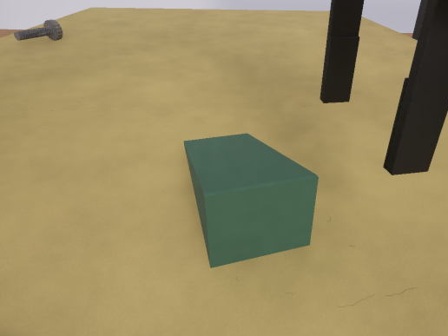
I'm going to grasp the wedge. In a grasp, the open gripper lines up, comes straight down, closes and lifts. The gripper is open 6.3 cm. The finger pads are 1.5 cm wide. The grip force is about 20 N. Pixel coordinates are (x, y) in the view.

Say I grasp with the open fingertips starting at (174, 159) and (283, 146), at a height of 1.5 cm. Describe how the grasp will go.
It's held firmly, and lifts cleanly.
